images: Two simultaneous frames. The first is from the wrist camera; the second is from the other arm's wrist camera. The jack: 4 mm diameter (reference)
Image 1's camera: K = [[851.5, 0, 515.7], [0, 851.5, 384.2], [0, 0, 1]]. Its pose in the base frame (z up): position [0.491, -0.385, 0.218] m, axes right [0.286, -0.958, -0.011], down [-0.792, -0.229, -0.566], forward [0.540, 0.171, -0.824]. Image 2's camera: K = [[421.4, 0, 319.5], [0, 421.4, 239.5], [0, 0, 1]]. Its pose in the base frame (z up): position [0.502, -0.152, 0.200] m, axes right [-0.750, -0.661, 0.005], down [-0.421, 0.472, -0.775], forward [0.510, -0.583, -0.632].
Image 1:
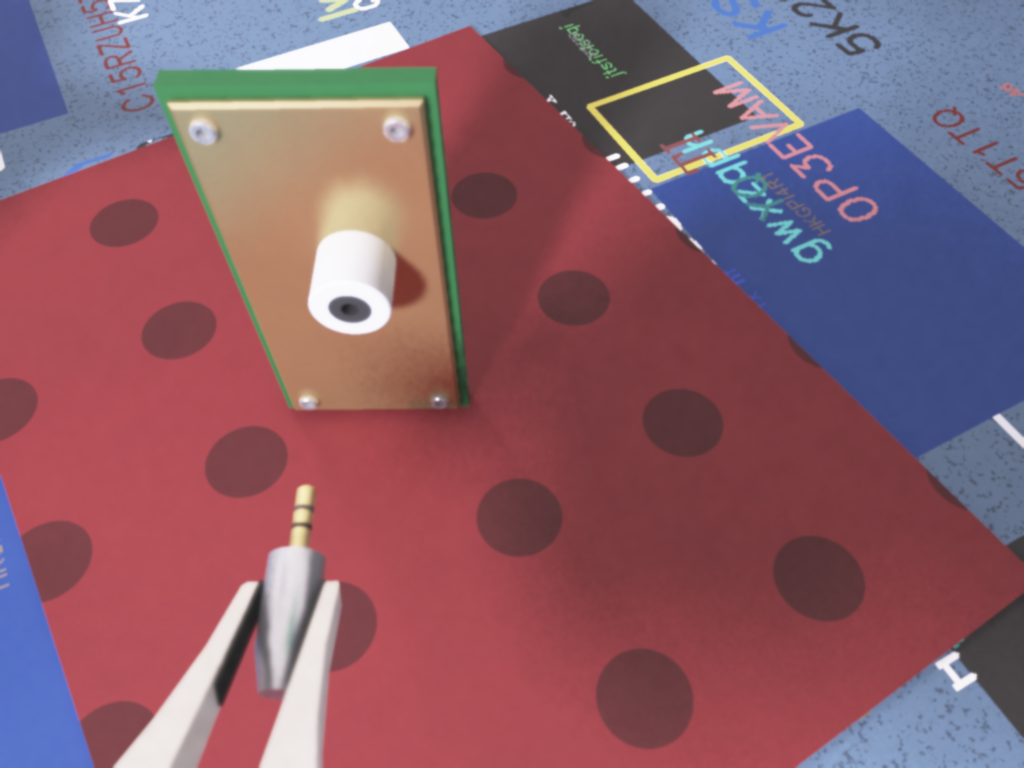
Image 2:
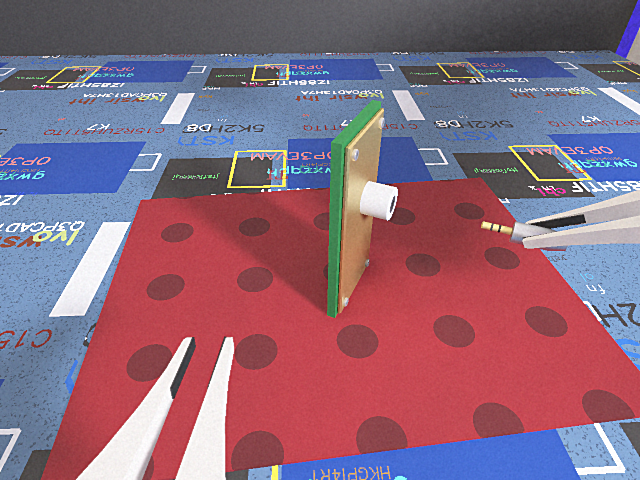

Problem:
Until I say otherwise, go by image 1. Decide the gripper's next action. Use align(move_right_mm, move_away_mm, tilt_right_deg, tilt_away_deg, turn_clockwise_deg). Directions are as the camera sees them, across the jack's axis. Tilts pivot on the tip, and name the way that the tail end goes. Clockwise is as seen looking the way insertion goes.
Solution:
align(3.3, 1.9, -1, 1, 0)
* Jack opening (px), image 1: (349, 309)
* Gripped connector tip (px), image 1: (307, 488)
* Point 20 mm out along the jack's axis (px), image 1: (339, 385)
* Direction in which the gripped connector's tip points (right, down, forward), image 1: [-0.02, -0.82, 0.58]
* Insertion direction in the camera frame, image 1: [0.00, -0.82, 0.57]
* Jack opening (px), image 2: (392, 204)
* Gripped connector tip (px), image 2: (481, 224)
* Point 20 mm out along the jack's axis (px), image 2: (430, 213)
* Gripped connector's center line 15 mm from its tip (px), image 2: (514, 232)
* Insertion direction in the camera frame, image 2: [-0.91, -0.27, 0.32]
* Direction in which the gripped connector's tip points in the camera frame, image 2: [-0.92, -0.25, 0.31]
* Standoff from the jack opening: 45 mm
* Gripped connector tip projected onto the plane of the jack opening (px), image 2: (391, 202)
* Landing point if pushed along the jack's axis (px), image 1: (335, 301)
